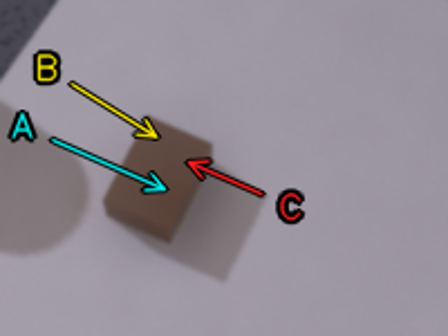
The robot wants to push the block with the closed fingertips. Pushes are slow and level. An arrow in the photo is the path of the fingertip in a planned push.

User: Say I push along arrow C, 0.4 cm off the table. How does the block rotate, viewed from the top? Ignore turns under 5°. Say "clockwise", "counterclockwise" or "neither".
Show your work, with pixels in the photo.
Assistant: The push goes from (262, 194) to (189, 162).
In the photo, it goes mostly left.
The center of mass is at (158, 180). Projected to the push's height, it's at (159, 184).
The push's line passes above the center of mass.
Pushing left, above the center of mass, turns it counterclockwise.
Answer: counterclockwise
